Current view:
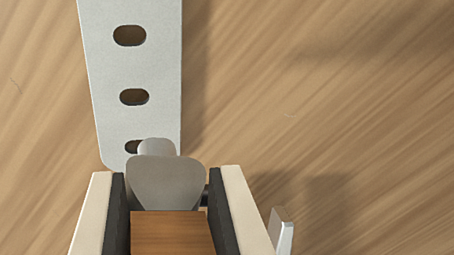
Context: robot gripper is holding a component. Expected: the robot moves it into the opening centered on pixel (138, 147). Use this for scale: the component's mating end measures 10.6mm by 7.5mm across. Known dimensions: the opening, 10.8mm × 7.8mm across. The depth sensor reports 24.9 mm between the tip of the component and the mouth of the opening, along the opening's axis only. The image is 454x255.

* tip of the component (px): (156, 147)
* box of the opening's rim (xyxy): [124, 139, 151, 154]
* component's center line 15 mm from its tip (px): (162, 194)
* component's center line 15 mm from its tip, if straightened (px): (157, 198)
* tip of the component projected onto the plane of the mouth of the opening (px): (155, 92)
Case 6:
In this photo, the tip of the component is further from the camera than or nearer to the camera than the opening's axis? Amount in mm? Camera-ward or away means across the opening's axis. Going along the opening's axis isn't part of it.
26.5 mm nearer
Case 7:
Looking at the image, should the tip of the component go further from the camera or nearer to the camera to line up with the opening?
further
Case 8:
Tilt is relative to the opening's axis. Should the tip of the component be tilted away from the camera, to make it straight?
No
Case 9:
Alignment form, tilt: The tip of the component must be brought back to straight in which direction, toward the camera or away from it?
The tip must be brought back 5.1° toward the camera.
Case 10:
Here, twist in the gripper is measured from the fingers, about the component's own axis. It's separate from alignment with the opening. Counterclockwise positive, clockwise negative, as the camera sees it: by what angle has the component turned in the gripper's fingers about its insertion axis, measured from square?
-10.7°
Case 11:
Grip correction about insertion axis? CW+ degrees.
-10.7°
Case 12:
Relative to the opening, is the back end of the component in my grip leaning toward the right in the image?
Yes
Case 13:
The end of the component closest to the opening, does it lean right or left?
It leans left.
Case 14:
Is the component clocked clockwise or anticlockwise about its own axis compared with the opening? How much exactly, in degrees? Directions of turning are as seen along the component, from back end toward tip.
9.8 degrees clockwise
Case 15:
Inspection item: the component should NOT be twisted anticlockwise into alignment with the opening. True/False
False
